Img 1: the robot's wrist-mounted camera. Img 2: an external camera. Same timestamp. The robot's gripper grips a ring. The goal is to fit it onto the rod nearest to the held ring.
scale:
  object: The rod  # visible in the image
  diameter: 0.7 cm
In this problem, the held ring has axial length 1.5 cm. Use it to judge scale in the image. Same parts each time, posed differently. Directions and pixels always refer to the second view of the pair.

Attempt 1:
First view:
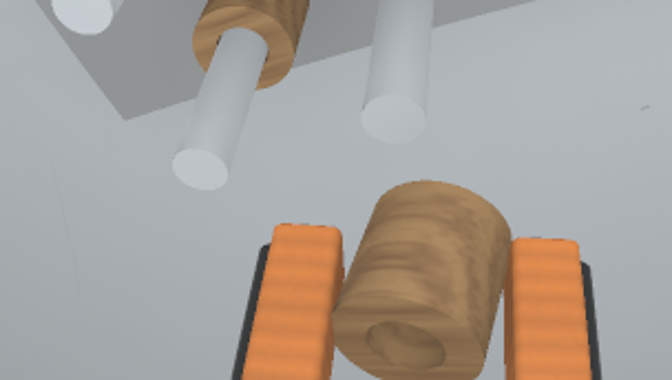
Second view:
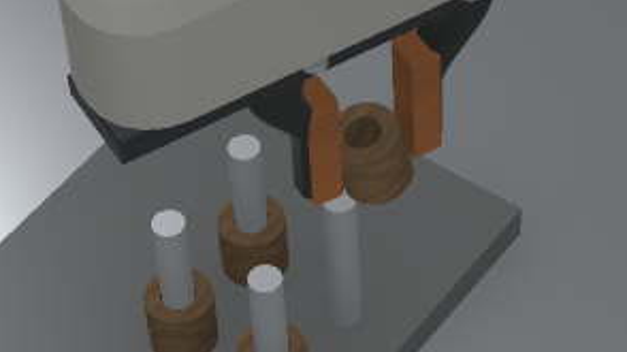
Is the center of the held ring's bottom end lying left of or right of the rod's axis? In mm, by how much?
8.1 mm right
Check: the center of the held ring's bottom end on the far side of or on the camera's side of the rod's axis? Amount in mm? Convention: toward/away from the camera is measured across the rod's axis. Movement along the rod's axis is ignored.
2.5 mm to the camera's side
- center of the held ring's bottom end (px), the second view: (377, 175)
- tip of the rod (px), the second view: (339, 199)
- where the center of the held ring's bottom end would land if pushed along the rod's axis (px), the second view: (379, 206)

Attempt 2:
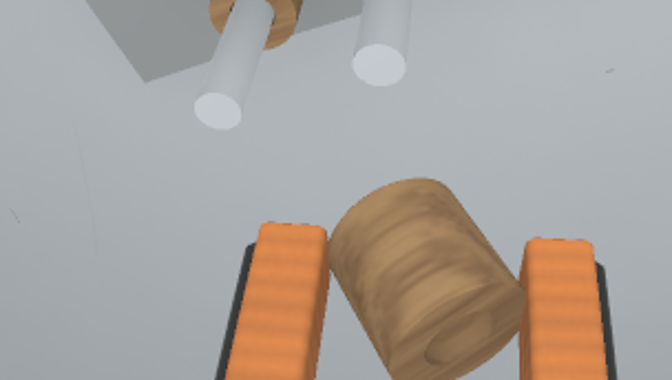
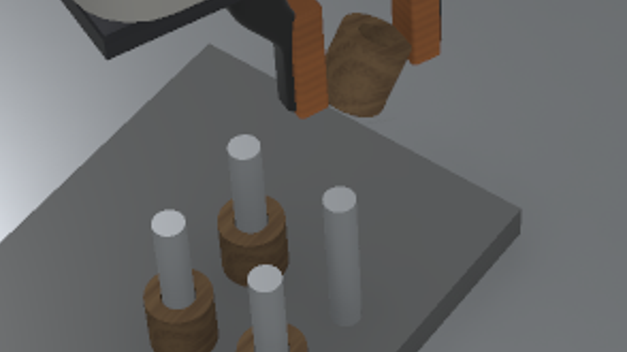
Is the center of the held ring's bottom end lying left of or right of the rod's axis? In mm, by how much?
2.8 mm right
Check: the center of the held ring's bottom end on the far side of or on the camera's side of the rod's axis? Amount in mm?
2.8 mm to the far side
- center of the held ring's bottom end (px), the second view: (347, 95)
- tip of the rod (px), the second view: (339, 199)
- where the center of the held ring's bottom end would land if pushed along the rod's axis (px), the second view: (352, 188)

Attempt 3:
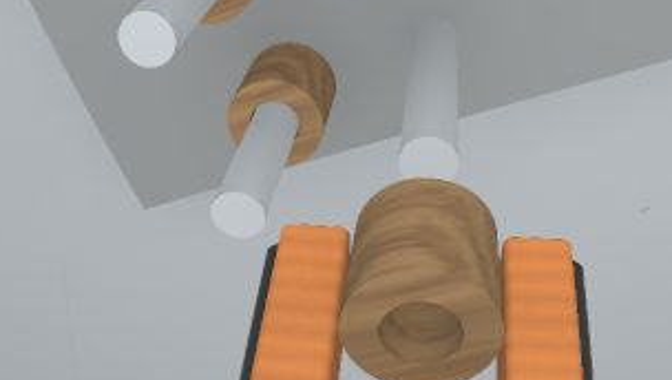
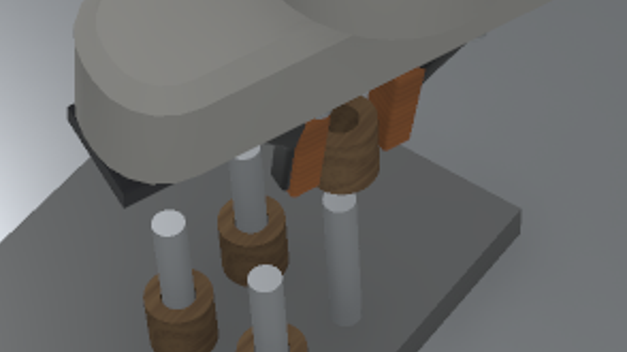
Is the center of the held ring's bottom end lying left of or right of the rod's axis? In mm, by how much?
1.1 mm right
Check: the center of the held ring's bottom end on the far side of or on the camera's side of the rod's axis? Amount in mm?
1.6 mm to the camera's side
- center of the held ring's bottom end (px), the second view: (343, 167)
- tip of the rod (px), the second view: (339, 199)
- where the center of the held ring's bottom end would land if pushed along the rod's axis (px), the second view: (345, 204)

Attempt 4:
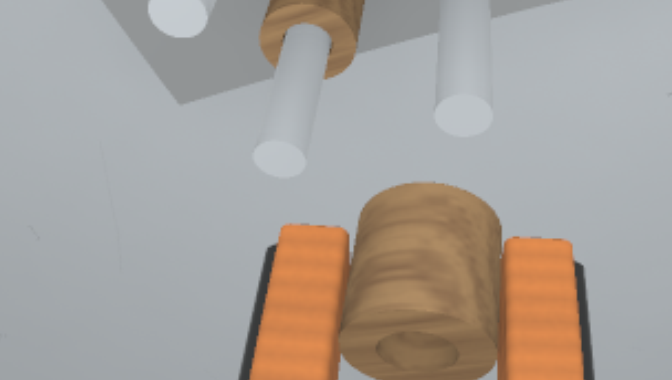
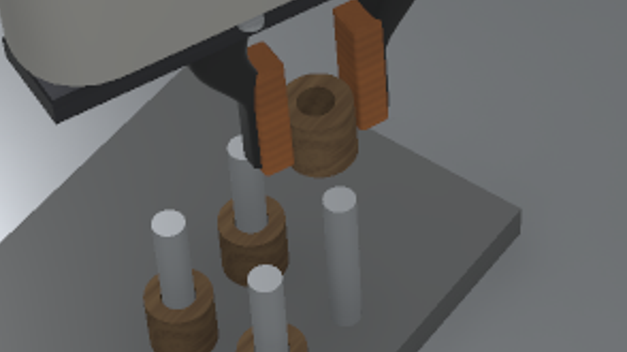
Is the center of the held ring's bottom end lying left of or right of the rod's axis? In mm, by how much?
3.0 mm left
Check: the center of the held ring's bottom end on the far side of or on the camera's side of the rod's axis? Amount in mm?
1.3 mm to the camera's side
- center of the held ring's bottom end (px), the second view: (321, 150)
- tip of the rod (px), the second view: (339, 199)
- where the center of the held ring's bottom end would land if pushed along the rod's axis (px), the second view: (325, 205)

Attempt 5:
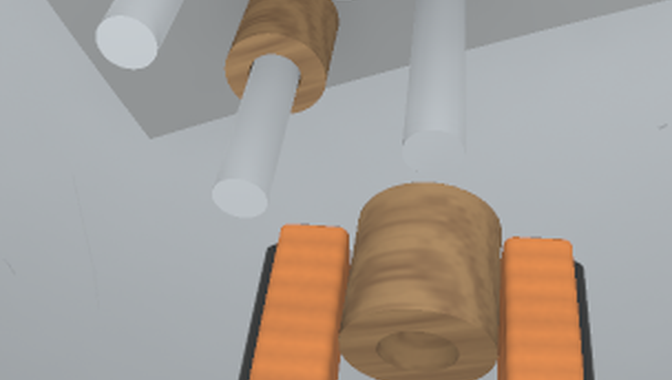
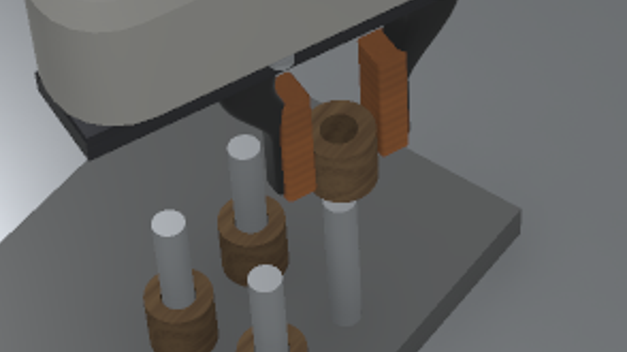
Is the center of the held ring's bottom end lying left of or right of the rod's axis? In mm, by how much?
0.9 mm right
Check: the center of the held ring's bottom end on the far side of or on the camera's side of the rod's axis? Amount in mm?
1.4 mm to the camera's side
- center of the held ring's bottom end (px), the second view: (342, 174)
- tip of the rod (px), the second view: (339, 199)
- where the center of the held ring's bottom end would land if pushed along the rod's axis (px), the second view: (344, 204)
